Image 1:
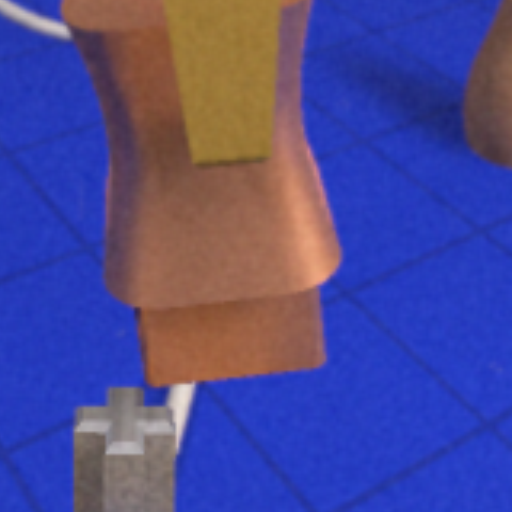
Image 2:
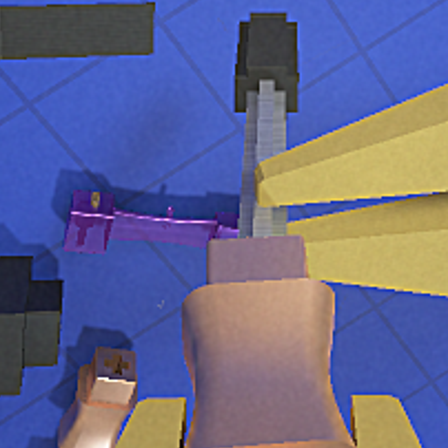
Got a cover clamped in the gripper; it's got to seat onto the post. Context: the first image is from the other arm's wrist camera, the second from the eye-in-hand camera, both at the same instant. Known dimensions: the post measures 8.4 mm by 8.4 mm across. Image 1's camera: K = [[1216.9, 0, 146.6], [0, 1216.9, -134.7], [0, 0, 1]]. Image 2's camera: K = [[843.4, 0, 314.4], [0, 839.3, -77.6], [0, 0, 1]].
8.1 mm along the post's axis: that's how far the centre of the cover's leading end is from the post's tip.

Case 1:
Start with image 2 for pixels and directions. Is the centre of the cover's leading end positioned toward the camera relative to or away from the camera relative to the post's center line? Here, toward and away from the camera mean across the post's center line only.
toward

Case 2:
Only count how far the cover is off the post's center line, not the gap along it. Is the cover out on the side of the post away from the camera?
No

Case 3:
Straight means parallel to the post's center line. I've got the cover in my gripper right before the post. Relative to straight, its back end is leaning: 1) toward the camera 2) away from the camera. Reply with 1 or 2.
2

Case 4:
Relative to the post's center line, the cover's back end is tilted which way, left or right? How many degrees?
right, 4.4°

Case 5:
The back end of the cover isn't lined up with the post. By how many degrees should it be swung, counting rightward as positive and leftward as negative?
-4.4°

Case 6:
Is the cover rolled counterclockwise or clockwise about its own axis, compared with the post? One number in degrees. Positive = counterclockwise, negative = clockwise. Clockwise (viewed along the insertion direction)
0.0
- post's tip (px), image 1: (125, 413)
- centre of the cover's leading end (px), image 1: (229, 321)
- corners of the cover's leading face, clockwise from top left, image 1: (142, 279), (303, 259), (328, 369), (144, 391)
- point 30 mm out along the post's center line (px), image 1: (128, 76)
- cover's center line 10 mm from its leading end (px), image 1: (215, 216)
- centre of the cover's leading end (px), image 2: (255, 270)
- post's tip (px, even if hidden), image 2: (261, 278)
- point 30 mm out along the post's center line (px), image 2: (256, 444)
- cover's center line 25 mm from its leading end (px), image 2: (264, 434)
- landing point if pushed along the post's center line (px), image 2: (256, 234)
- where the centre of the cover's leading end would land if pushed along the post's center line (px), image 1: (226, 407)

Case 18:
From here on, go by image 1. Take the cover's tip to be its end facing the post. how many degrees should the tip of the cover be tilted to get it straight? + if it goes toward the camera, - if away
+4.7°

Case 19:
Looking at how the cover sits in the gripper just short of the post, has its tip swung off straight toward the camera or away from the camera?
Its tip has swung 4.7° away from the camera.
